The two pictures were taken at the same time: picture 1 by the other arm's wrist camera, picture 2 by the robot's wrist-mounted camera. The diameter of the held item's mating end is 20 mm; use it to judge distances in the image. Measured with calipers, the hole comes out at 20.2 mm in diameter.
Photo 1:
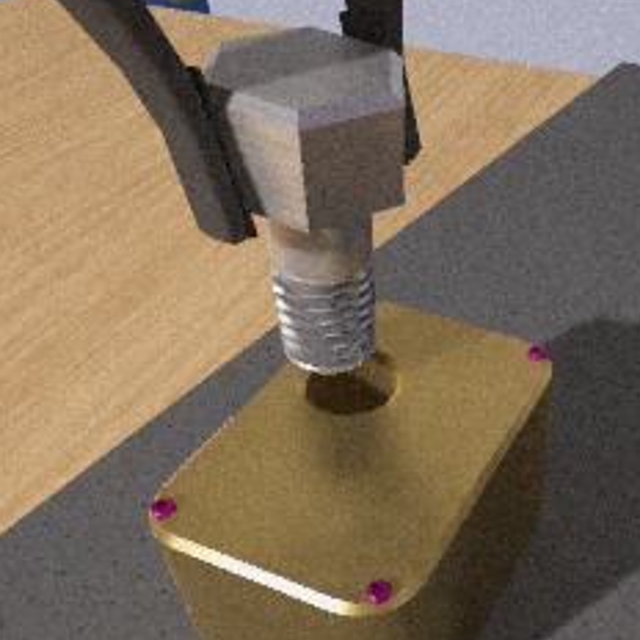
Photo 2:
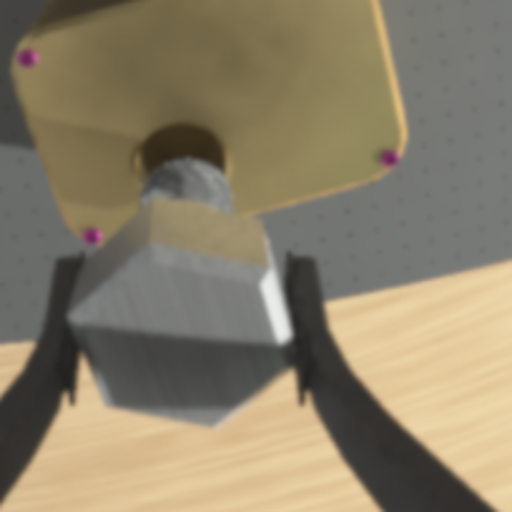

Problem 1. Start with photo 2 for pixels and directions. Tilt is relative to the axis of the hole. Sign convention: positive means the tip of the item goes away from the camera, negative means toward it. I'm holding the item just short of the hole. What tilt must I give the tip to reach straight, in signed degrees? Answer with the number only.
-5

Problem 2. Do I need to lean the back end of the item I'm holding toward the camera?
No.

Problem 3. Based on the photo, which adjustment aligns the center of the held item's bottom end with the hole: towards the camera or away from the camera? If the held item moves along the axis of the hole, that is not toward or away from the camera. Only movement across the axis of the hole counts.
Towards

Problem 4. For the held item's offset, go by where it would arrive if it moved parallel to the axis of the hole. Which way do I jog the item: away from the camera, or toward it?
toward

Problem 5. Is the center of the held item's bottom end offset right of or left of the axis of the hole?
Right
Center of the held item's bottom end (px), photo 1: (330, 344)
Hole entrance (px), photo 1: (351, 379)
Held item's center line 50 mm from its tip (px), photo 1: (309, 121)
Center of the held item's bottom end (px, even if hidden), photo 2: (186, 200)
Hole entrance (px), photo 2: (181, 166)
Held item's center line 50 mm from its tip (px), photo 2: (185, 318)
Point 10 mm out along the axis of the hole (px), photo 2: (180, 187)
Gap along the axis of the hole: 8 mm
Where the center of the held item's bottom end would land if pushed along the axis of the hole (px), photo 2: (185, 182)
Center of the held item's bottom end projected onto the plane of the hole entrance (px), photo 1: (335, 374)

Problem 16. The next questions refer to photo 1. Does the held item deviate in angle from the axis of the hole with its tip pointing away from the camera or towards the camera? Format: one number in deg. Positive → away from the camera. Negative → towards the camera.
4

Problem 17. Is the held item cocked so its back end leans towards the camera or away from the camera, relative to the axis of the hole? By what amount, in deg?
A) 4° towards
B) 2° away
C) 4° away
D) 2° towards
A
